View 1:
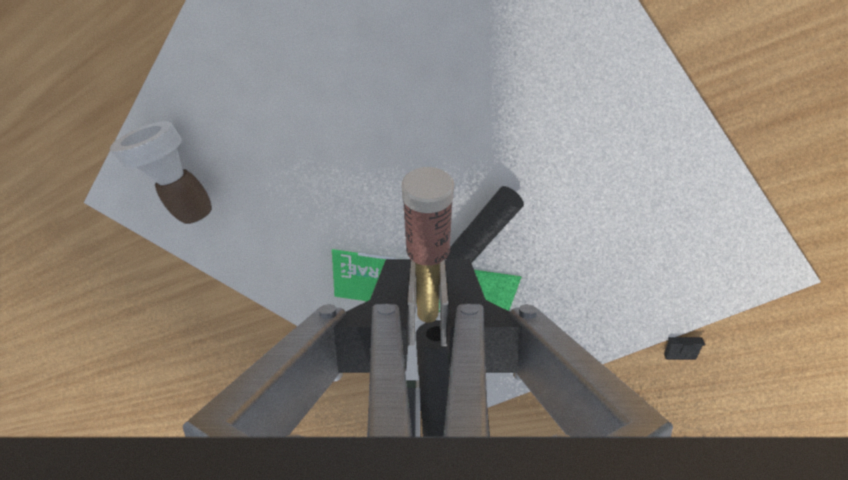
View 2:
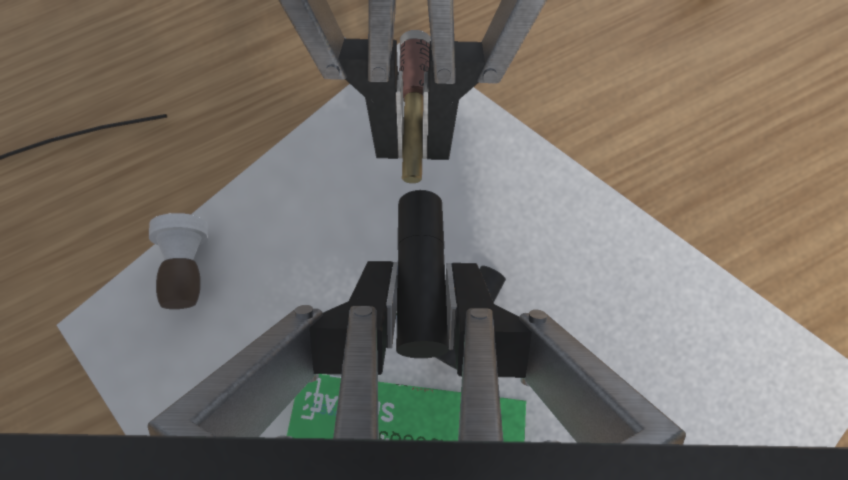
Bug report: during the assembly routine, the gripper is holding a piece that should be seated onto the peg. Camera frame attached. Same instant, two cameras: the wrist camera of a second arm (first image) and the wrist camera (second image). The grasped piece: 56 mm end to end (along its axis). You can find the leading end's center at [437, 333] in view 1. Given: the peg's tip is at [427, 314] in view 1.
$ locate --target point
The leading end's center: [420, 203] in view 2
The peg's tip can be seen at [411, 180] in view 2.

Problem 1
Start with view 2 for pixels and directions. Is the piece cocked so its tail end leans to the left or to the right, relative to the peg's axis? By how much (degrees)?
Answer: right, 2°

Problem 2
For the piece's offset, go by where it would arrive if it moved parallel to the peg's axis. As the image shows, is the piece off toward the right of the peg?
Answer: Yes

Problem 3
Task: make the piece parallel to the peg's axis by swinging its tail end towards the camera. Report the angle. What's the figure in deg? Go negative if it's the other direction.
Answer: -19

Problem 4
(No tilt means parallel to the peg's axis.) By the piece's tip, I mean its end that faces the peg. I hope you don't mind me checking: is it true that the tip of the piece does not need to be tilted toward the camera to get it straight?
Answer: No

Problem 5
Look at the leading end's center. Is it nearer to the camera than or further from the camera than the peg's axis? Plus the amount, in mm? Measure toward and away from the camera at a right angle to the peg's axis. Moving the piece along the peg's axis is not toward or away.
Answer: nearer, 2.4 mm

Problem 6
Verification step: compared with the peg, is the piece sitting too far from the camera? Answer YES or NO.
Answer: NO

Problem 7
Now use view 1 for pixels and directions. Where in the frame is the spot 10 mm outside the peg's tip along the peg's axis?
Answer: [427, 328]

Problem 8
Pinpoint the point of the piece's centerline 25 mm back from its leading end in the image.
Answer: [438, 380]

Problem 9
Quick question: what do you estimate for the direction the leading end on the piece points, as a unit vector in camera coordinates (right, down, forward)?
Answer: [-0.03, -0.87, -0.49]

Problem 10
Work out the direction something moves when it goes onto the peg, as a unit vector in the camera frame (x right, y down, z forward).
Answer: [0.00, -0.66, -0.75]

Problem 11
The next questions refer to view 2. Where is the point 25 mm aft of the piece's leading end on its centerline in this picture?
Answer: [421, 260]

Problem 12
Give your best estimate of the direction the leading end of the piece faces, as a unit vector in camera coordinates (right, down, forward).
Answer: [-0.02, -0.84, 0.54]

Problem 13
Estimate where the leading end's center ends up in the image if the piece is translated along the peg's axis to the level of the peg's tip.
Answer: [420, 178]

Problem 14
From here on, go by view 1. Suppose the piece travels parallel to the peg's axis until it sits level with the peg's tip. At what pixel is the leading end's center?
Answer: [437, 319]

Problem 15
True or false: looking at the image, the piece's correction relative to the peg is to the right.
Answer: False

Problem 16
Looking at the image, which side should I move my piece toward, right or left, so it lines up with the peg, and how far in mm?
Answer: Left, 3.6 mm
